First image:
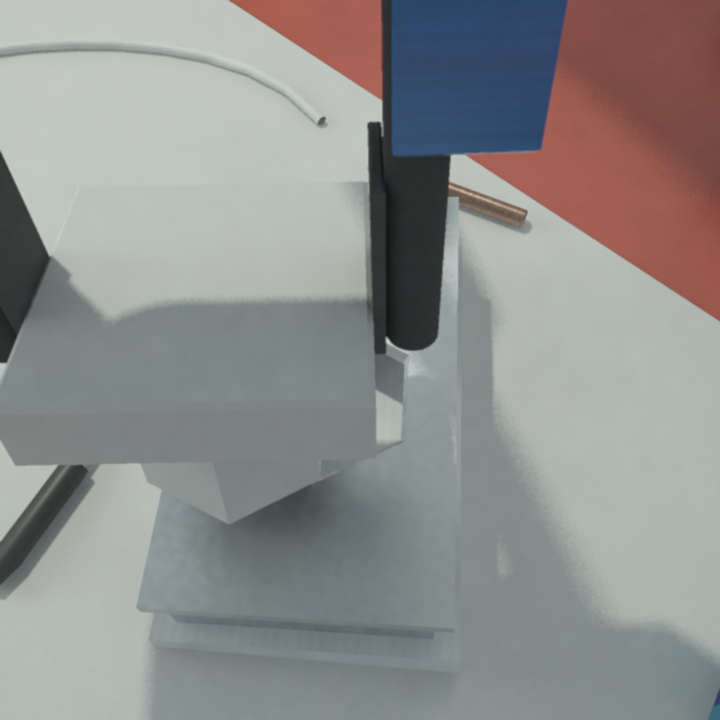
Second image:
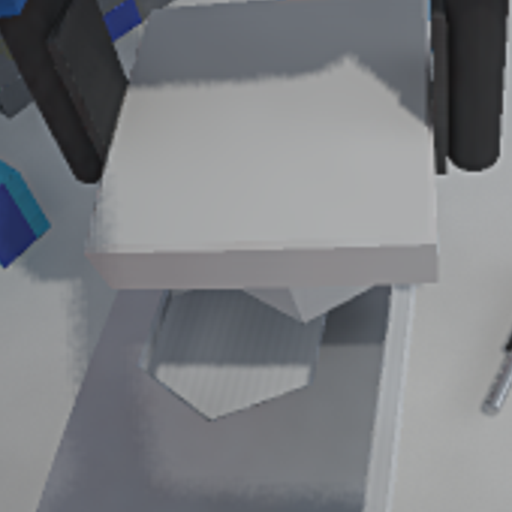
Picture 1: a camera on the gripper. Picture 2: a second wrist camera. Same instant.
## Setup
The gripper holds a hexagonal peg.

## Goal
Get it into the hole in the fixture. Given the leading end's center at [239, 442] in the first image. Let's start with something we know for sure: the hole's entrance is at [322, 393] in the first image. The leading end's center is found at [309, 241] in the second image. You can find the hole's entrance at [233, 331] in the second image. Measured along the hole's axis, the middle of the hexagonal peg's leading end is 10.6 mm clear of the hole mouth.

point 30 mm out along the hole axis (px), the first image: [311, 322]
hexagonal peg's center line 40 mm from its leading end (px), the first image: [210, 308]
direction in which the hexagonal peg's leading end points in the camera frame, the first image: [0.02, 0.68, 0.73]
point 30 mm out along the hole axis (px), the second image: [203, 241]
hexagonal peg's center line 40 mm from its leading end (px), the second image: [274, 129]
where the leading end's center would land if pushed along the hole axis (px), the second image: [315, 271]
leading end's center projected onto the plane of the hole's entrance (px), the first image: [247, 462]

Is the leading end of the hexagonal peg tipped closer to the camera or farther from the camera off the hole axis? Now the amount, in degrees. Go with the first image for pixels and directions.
closer, 11 degrees

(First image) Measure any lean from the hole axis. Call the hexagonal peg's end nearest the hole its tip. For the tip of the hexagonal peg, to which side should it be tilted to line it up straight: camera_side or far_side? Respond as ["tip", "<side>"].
["tip", "far_side"]

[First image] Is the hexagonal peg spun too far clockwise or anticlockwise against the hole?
anticlockwise

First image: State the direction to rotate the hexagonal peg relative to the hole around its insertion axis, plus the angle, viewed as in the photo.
clockwise, 5°

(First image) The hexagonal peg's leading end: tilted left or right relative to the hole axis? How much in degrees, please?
left, 5 degrees

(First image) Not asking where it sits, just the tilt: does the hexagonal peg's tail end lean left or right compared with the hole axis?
right

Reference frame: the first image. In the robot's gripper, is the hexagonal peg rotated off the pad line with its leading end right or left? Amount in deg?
left, 1 degree

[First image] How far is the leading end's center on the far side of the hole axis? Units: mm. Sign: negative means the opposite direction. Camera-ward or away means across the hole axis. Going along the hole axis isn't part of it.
-12.4

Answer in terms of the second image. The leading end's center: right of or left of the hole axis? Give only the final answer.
right

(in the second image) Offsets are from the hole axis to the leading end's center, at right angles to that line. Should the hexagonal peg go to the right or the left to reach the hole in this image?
The left

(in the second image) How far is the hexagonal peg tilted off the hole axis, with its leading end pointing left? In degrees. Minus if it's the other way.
-5

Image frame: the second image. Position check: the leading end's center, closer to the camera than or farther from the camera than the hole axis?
farther

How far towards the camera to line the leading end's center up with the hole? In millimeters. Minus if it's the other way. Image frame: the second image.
11.4

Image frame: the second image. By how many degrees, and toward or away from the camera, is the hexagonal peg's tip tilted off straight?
10 degrees, away from the camera.

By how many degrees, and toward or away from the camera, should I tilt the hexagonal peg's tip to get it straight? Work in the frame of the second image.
10 degrees, toward the camera.
